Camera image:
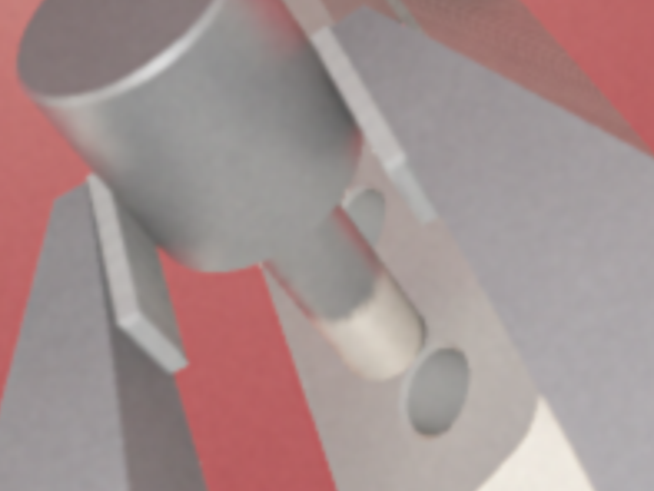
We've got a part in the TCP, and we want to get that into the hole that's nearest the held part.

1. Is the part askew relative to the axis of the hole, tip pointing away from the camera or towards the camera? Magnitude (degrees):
19° away

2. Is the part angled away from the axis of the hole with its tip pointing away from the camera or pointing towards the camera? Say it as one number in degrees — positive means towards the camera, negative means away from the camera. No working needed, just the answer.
-19

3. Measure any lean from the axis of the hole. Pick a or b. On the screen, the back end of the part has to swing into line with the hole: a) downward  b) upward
a

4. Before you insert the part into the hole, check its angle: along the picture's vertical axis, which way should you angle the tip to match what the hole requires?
Up

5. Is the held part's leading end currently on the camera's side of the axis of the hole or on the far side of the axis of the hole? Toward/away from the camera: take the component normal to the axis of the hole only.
far side

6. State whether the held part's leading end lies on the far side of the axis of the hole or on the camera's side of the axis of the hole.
far side

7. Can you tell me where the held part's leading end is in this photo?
(385, 342)

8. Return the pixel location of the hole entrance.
(433, 391)

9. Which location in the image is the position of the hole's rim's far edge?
(405, 384)

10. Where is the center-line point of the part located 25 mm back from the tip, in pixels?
(279, 205)

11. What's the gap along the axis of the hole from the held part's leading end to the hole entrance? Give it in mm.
3.6 mm

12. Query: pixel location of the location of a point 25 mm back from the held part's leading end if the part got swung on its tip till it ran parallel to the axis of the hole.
(179, 288)
